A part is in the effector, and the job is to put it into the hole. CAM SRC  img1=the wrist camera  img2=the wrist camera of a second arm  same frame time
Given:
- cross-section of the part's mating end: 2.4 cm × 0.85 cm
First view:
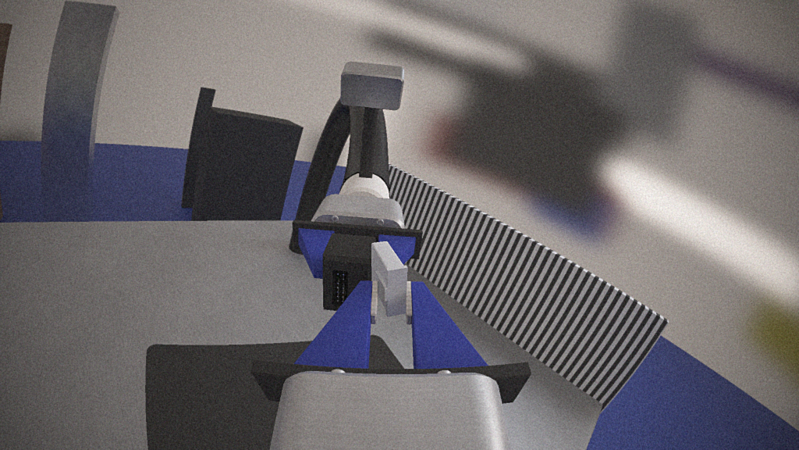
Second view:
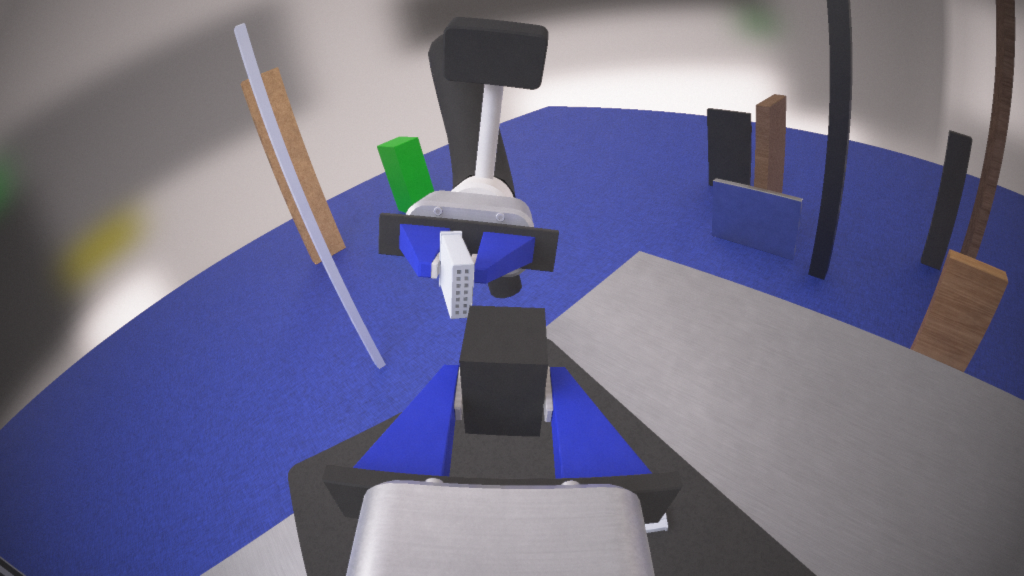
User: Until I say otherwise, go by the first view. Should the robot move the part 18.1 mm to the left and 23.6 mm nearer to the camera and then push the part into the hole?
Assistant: No. That move goes the wrong way. Tilt the part's tail end 18° to the left, pivoting on its leading end. Twist it 5° clockwise, as seen from its tail end. Move the part 18.1 mm to the left and 23.6 mm further from the camera. Then push it straight in.

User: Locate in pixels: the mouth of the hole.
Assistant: [340, 289]

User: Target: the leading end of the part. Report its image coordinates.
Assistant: [379, 262]

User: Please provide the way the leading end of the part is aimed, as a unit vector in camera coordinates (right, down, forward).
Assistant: [-0.33, -0.39, 0.86]

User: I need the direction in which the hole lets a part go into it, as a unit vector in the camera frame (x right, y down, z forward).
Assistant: [-0.02, -0.36, 0.93]

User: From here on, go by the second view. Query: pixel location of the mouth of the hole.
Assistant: [515, 344]

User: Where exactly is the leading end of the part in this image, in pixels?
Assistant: [462, 292]

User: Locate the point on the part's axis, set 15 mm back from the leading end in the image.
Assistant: [455, 273]

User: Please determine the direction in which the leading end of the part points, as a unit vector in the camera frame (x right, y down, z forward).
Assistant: [0.29, 0.51, -0.81]

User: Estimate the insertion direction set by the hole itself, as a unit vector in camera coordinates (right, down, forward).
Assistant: [-0.03, 0.54, -0.84]

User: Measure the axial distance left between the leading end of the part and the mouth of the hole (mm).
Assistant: 3.8 mm

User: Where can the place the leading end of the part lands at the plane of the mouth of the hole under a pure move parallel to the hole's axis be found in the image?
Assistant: [460, 298]

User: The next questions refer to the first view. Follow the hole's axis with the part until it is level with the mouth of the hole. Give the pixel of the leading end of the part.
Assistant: [379, 259]

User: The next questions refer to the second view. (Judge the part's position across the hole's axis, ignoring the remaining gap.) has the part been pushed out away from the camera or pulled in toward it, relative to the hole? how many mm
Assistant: pulled in toward the camera, 19.1 mm

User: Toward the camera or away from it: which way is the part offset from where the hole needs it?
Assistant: Toward
